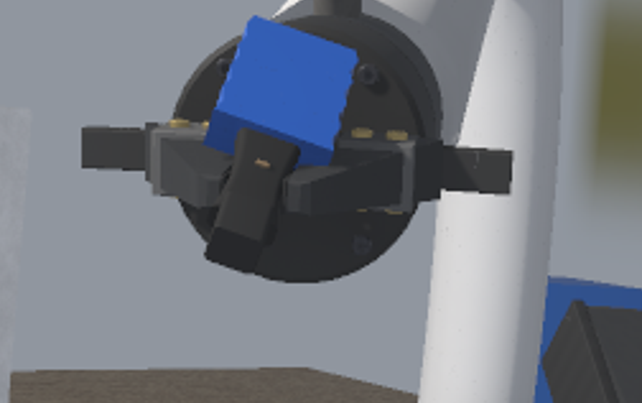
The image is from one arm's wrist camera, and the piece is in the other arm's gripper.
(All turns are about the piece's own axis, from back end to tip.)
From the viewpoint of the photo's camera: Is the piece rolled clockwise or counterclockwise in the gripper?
clockwise
